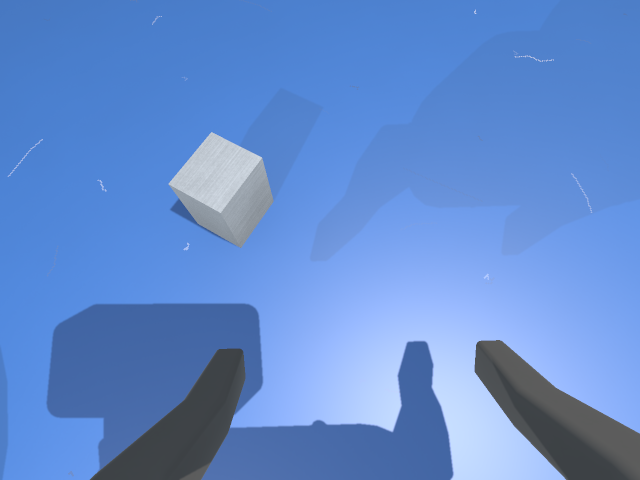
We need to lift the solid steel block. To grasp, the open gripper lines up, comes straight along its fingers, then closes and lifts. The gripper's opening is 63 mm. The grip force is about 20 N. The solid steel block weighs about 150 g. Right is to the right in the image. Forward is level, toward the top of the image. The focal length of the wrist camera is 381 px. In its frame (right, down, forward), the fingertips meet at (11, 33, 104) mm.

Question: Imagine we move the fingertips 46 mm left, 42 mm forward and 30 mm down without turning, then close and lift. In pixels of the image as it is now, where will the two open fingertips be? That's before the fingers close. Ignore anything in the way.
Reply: (150, 257) and (312, 252)

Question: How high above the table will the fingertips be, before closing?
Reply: 9 mm

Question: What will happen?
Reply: The fingers miss it, and close on air.

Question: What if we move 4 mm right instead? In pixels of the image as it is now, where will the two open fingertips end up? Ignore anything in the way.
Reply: (258, 365) and (488, 357)

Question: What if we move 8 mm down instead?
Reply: (249, 366) and (465, 360)

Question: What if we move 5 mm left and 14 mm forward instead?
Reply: (231, 312) and (450, 305)

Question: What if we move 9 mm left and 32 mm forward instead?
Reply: (221, 253) and (427, 246)

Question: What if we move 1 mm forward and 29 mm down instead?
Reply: (261, 368) and (443, 363)
